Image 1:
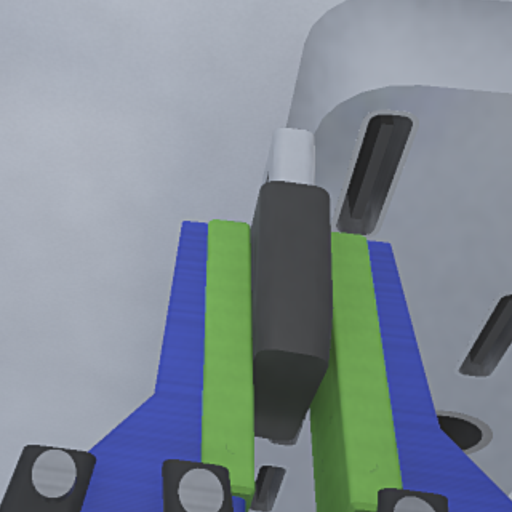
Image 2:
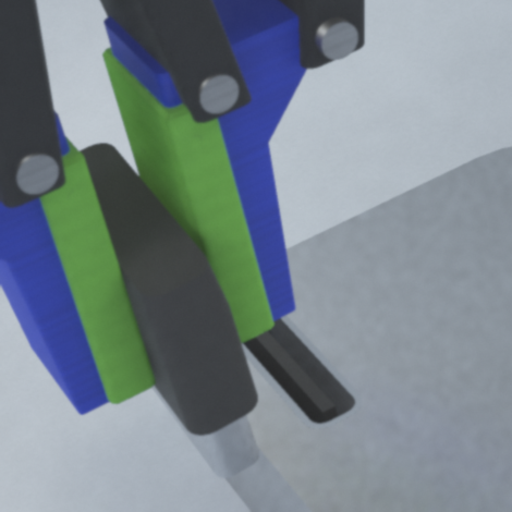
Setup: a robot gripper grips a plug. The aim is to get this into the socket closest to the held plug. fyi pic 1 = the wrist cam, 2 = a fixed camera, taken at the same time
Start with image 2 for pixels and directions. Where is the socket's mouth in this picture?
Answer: (286, 358)
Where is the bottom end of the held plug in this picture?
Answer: (191, 402)
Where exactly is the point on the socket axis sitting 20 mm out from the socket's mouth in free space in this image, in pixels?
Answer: (252, 233)
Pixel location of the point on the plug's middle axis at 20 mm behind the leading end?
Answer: (151, 287)
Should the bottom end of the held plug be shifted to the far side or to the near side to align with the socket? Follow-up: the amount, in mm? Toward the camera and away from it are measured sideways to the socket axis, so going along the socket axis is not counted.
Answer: 4.8 mm to the far side
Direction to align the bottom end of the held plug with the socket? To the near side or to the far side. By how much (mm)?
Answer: 4.8 mm to the far side
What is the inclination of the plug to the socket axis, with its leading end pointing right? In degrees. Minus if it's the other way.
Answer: +1
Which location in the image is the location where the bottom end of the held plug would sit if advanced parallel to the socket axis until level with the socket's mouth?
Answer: (194, 411)
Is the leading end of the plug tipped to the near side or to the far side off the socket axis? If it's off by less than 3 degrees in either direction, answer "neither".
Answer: far side
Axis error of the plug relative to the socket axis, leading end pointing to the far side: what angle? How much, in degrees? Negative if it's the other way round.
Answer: +6
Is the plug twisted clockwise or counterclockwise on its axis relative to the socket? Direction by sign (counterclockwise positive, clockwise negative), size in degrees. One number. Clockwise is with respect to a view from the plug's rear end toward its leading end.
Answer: 0
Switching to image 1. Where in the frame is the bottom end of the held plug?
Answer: (281, 182)
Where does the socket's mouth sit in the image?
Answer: (371, 178)
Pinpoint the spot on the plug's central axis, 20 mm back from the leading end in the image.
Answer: (278, 310)
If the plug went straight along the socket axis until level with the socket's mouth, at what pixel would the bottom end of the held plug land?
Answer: (280, 174)
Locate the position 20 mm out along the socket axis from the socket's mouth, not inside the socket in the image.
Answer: (391, 301)
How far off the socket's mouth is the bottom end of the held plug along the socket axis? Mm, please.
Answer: 1.5 mm
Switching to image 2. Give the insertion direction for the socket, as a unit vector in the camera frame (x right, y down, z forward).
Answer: [0.14, 0.83, 0.54]
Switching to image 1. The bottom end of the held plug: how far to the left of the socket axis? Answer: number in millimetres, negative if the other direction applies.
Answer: +13.5
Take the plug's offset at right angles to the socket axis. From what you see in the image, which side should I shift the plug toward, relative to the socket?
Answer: The right
